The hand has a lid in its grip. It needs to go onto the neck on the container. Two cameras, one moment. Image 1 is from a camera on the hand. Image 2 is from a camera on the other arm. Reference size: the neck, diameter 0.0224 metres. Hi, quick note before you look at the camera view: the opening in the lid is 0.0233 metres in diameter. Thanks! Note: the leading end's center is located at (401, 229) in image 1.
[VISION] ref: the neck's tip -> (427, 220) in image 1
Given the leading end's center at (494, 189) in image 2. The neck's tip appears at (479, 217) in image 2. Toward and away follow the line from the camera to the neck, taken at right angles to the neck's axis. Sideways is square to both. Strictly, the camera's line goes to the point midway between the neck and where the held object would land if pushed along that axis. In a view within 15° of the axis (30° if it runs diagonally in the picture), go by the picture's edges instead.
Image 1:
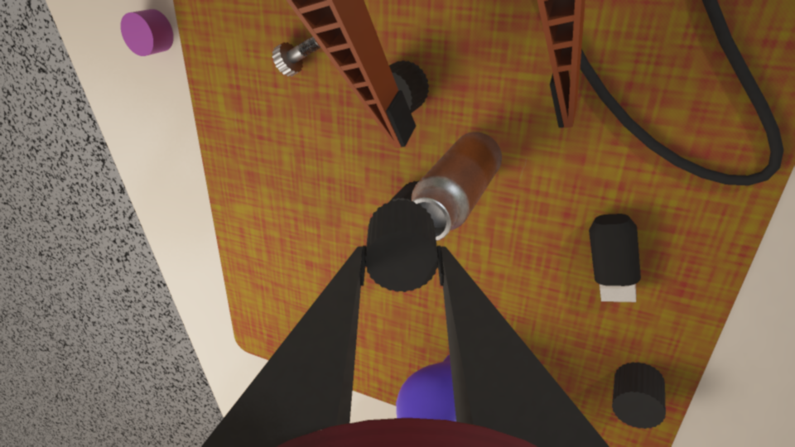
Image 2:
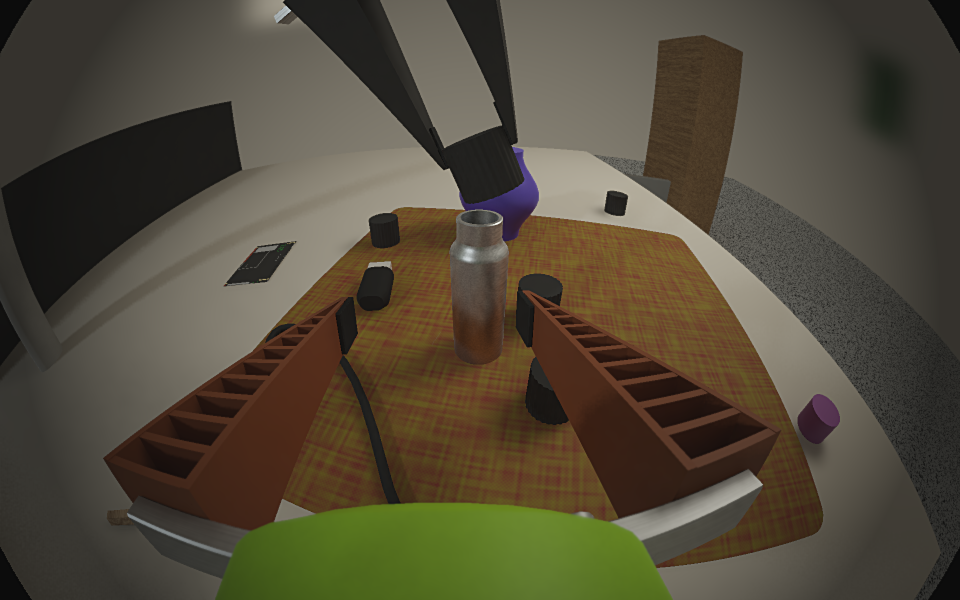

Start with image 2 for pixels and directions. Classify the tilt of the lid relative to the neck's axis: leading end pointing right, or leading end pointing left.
Right

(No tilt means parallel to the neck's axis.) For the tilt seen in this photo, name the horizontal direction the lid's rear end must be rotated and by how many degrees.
Right, 22.9°

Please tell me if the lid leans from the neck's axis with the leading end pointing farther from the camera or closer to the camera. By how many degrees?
3.4° closer

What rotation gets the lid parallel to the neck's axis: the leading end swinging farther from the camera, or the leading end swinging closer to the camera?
Farther

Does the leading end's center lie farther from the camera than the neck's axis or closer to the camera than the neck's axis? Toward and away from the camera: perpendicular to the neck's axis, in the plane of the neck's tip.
Closer
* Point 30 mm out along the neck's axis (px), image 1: (402, 252)
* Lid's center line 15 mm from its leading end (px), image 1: (401, 247)
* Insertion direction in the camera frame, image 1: [0.39, -0.45, 0.80]
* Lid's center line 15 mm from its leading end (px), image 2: (481, 160)
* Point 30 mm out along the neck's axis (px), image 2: (480, 155)
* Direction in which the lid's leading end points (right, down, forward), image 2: [0.38, 0.79, 0.48]
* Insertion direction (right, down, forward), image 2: [-0.01, 0.82, 0.58]
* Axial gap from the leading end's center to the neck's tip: 14.5 mm
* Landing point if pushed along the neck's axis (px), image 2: (493, 219)
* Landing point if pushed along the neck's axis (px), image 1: (413, 214)
